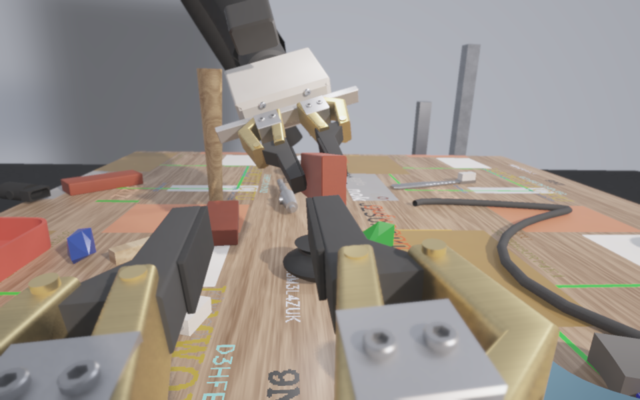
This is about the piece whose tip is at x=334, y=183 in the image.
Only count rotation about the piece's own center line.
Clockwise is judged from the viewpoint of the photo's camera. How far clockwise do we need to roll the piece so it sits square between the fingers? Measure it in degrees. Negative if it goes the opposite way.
-16.9
